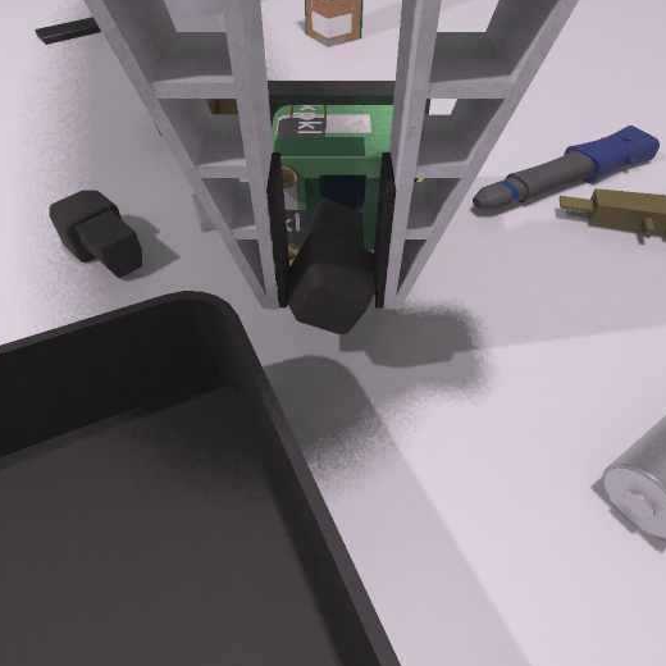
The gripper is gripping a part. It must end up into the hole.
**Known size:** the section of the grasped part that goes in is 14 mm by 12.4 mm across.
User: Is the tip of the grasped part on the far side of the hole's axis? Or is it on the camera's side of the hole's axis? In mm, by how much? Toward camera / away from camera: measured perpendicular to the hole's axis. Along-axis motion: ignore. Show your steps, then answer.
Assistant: Leading end at (331, 222), hole at (342, 196)
Gap along the axis ≈ 7.2 mm
Pushed straight in, it lands at (331, 207)
Its miss has a component of 10.6 px away from the camera
Scale that way ≈ 2.84 px/mm
Offset = 10.6 / 2.84 = 3.7 mm
Final answer: 3.7 mm to the far side
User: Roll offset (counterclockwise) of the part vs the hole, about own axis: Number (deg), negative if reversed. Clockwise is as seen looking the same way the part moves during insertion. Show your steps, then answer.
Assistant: Across its leading end, its midline runs from (311, 214) to (350, 230)
Matched to the hole, that would run from (309, 222) to (353, 222)
So it's rolled about 26° clockwise
Final answer: -26
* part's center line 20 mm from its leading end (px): (331, 271)
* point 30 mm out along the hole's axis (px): (344, 267)
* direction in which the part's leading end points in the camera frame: [0.00, -0.73, 0.68]
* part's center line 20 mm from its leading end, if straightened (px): (331, 271)
